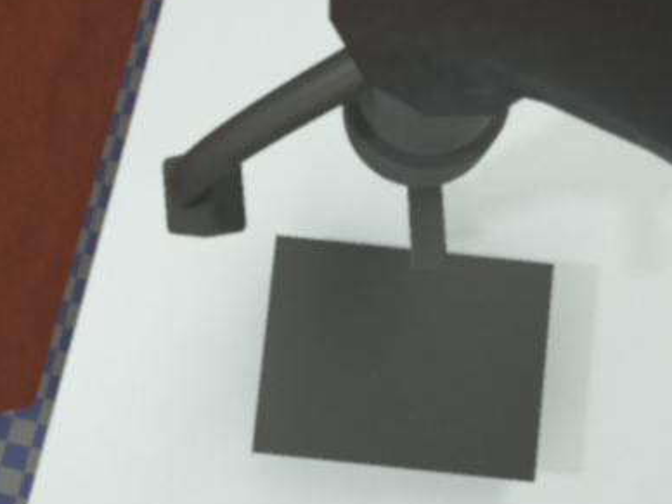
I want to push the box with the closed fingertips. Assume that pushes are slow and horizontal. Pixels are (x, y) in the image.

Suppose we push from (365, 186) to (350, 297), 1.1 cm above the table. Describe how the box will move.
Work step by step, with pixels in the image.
In the image, it goes mostly down.
The center of mass is at (401, 356).
The push's line passes left of the center of mass.
Pushing down, left of the center of mass, turns it counterclockwise.
Answer: It slides, and turns counterclockwise by about 15° (seen from above).
